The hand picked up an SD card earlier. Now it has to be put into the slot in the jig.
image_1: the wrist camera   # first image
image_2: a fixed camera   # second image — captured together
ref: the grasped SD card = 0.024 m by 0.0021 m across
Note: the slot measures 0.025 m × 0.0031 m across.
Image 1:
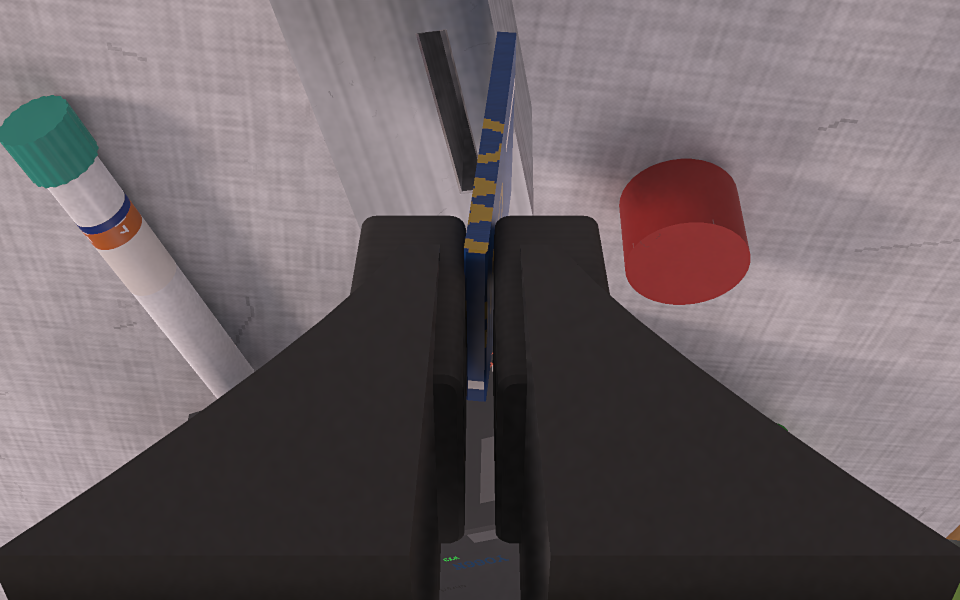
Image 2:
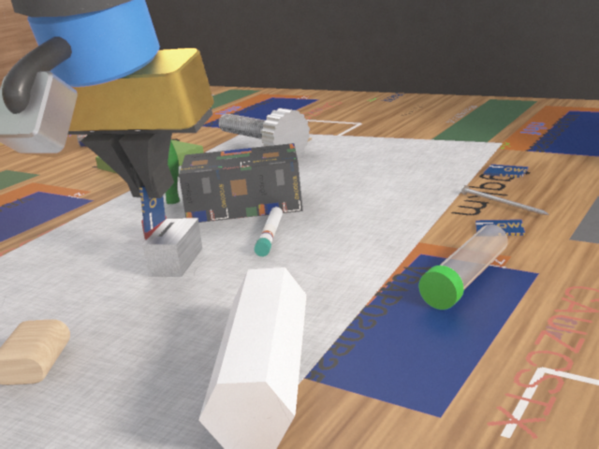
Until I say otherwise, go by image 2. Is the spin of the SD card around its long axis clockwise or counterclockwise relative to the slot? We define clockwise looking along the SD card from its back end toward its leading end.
clockwise

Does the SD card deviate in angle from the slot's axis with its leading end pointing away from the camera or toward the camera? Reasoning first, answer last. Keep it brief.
Leading end at (155, 225)
20 mm back along its center line: (152, 198)
If it were straight, that would be at (150, 198)
The difference has a component of 0.4 px toward the camera
At about 0.47 px/mm, that's 0.4 / 0.47 = 0.9 mm
Its back end leans asin(0.9 / 20) = 3° that way, so its leading end points away from the camera
Final answer: away
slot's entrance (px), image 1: (453, 118)
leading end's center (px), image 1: (504, 116)
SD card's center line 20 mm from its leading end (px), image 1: (488, 242)
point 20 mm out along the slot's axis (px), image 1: (446, 238)
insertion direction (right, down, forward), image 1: [0.02, -0.77, 0.64]
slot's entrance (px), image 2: (166, 229)
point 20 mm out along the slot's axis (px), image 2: (161, 202)
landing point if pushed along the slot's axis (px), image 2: (156, 230)
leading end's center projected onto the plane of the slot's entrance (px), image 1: (505, 97)
